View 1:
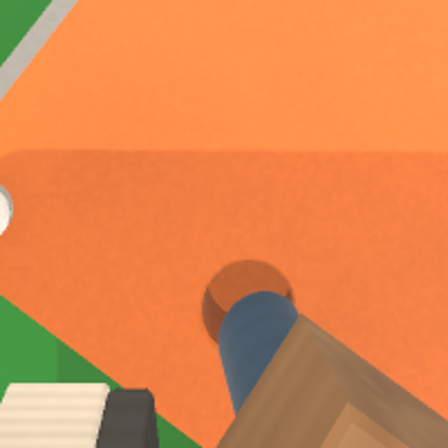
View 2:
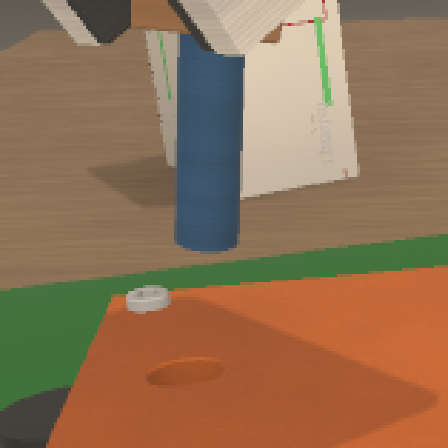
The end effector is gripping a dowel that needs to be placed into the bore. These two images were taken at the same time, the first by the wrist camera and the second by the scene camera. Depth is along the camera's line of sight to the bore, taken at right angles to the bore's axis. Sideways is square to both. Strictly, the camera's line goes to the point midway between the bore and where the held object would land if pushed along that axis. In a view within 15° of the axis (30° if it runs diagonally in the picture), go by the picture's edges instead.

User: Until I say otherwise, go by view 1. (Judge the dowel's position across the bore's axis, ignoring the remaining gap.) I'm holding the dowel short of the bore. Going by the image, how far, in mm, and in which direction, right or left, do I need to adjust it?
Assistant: 1.4 mm, left
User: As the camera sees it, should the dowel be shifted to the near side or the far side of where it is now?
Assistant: the far side
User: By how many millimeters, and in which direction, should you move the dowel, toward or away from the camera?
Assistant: 4.8 mm away from the camera
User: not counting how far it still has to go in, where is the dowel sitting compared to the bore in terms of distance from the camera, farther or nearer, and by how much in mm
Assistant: nearer, 4.8 mm
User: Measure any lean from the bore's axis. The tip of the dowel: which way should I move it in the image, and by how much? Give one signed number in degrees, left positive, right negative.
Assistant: -9°
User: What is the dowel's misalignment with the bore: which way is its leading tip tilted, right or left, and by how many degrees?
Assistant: Left, 9 degrees
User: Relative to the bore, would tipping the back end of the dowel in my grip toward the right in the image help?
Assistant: No
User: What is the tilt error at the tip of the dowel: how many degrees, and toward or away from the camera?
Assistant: 6° away from the camera
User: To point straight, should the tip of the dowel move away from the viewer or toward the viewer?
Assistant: toward
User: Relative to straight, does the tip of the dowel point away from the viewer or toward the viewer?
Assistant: away
